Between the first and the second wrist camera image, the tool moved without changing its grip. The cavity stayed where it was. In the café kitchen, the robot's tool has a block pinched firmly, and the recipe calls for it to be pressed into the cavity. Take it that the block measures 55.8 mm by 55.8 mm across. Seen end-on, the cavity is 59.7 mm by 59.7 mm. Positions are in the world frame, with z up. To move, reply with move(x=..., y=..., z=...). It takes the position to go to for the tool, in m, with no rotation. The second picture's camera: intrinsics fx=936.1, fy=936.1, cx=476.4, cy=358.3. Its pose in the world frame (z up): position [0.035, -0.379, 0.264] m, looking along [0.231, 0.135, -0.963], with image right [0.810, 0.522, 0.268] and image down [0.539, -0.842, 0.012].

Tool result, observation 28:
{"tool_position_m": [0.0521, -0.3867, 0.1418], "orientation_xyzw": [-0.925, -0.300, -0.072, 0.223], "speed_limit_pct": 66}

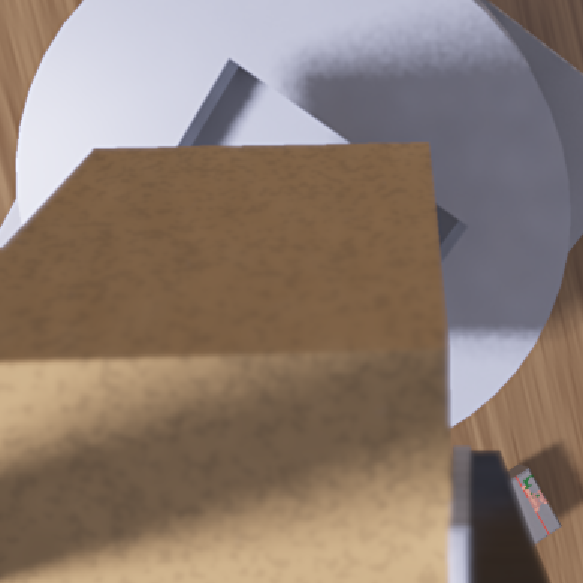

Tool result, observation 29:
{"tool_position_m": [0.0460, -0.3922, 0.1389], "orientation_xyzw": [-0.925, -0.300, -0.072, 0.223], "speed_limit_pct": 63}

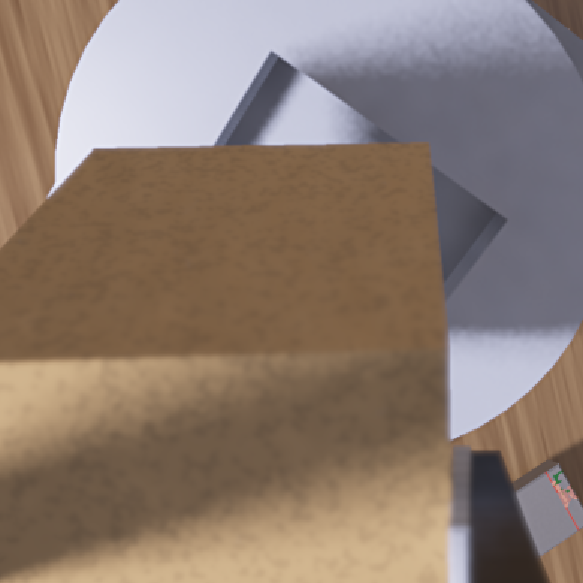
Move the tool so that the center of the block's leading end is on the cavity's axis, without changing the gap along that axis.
move(x=0.0482, y=-0.3931, z=0.1384)
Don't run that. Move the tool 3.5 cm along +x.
move(x=0.0810, y=-0.3922, z=0.1389)
